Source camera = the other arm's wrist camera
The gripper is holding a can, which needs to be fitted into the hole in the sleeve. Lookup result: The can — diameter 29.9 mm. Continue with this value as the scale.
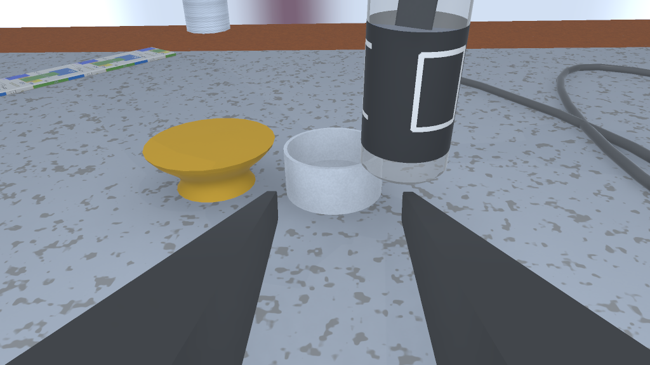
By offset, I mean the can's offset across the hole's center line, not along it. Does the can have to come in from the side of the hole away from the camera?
No

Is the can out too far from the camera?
No

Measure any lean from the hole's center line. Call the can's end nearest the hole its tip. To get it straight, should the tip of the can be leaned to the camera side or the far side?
Lean it 3° to the camera side.

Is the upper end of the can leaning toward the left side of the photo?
No

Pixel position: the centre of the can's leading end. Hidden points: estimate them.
[402, 165]

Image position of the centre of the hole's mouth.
[333, 146]

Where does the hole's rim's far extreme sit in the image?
[336, 128]

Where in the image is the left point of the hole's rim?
[287, 145]

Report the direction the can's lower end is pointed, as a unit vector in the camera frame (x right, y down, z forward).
[0.00, 0.85, 0.53]

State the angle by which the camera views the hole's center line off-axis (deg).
65

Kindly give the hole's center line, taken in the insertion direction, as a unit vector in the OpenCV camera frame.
[0.02, 0.87, 0.49]

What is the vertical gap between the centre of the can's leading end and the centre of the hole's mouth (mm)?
3.7

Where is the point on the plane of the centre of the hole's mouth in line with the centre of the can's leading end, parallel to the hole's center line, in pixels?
[401, 174]

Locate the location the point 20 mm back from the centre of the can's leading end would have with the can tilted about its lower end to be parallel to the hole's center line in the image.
[406, 111]

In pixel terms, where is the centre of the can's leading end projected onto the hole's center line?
[333, 138]
